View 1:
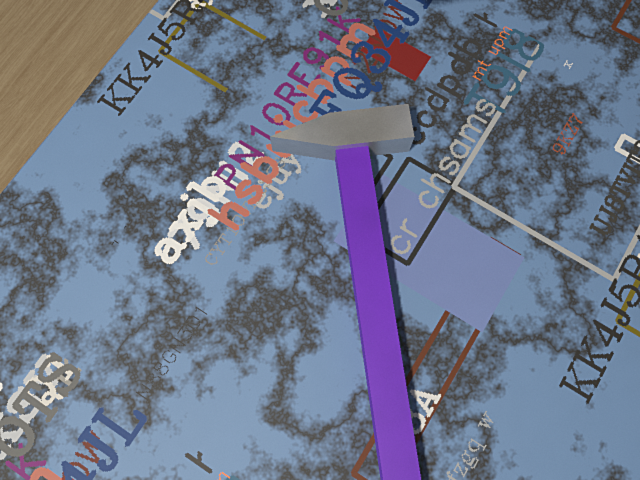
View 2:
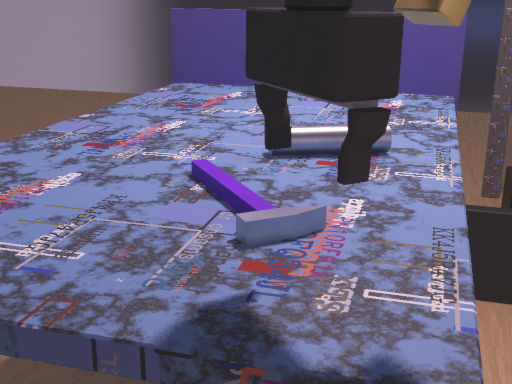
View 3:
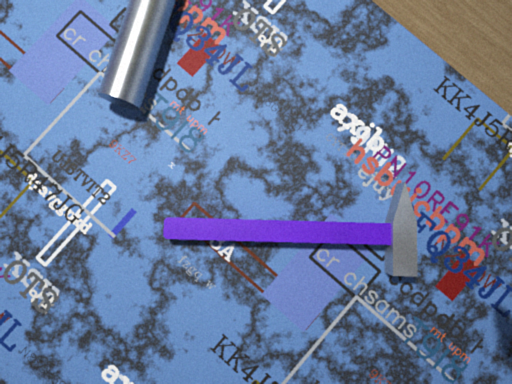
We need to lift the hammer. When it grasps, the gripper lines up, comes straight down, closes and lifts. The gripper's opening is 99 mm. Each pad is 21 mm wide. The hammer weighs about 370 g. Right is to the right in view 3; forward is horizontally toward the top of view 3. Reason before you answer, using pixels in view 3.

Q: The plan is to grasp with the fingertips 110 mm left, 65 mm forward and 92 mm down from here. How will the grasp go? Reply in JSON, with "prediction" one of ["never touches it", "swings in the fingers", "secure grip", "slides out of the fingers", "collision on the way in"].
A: Open fingertips: [350, 201] and [447, 199]
Their height above the table: 11 mm
Way in: clear.
The fingers overlap it by 13 mm from their tips.
Width at the pads: 16 mm
Once gripped, the pads press on it about 15° from head-on.
Weight: about 370 g
Center of mass: [383, 236], 39 mm horizontally from the middle of where it's gripped
The pads can hold that.
Answer: {"prediction": "secure grip"}
